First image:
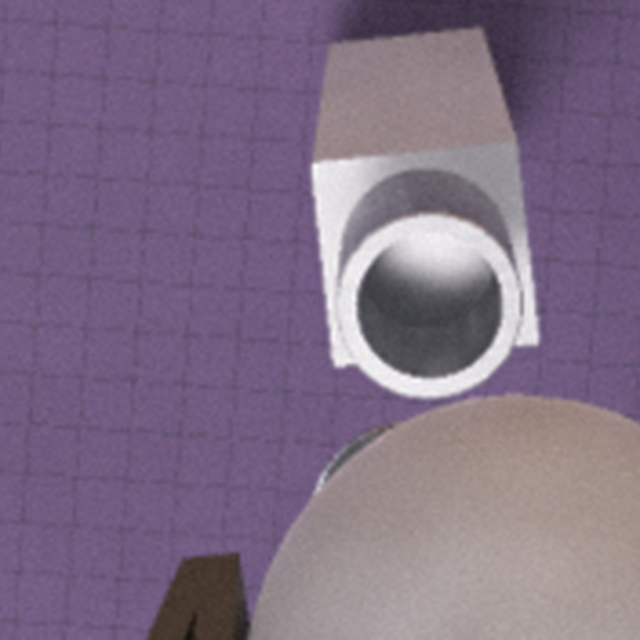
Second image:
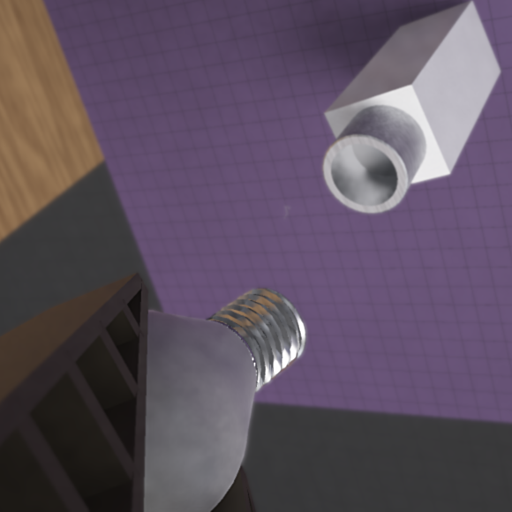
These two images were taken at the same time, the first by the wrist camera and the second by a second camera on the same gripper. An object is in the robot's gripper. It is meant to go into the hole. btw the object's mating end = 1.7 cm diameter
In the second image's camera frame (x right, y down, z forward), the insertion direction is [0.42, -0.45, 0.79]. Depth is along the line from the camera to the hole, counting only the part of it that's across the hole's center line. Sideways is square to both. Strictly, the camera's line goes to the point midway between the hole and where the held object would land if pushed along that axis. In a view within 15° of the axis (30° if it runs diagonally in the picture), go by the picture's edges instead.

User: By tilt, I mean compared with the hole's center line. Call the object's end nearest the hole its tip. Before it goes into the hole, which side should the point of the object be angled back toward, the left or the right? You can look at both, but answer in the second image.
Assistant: It should be angled back toward the left.
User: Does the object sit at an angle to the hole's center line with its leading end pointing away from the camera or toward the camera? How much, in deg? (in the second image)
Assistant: 1° away
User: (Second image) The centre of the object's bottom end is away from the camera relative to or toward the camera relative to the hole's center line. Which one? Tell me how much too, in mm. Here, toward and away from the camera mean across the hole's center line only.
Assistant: 4 mm away
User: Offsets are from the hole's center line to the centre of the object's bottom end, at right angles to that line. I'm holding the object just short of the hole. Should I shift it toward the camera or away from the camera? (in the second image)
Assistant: I should shift it toward the camera.
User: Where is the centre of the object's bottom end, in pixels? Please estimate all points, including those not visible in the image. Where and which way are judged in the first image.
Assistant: [399, 518]
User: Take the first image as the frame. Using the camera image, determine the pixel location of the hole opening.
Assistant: [429, 306]
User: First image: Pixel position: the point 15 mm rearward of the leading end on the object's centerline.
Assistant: [440, 576]
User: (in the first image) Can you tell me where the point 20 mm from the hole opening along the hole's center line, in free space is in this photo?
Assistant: [435, 371]
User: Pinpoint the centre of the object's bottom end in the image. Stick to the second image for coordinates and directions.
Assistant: [274, 324]
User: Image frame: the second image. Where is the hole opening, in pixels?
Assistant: [363, 175]
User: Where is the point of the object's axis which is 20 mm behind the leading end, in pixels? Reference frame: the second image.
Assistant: [210, 370]
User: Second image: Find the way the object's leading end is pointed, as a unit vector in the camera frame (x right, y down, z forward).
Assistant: [0.61, -0.28, 0.74]
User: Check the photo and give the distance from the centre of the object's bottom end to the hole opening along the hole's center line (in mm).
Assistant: 57
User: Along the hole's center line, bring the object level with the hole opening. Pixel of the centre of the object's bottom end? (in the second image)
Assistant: [362, 190]
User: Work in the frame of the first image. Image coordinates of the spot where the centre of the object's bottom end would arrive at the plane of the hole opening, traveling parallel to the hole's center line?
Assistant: [394, 290]
